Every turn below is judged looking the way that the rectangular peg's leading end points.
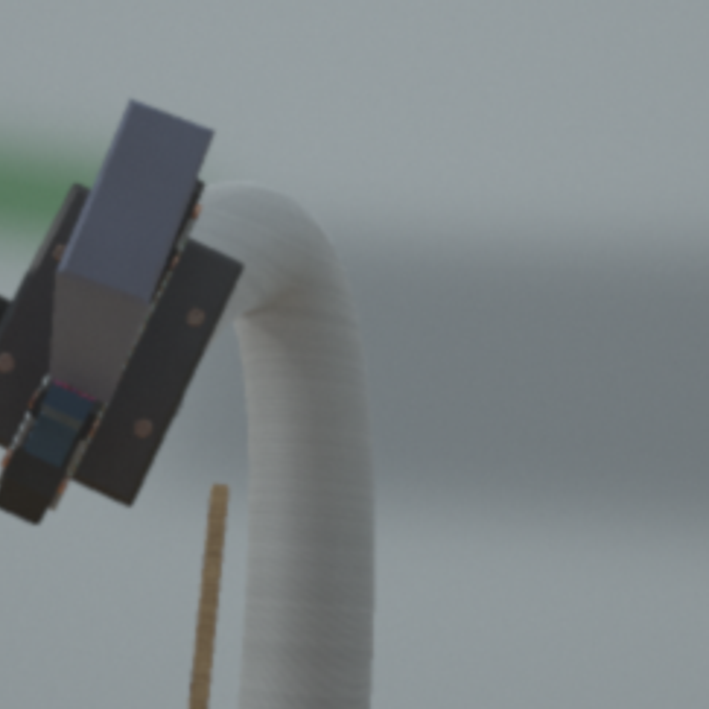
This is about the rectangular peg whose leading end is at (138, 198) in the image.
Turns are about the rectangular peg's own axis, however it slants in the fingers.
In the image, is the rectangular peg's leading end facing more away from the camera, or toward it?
Toward

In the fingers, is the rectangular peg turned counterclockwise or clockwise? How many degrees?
Clockwise, 5.0°

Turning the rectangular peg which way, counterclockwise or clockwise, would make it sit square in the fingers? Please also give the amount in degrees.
Counterclockwise, 5.0°
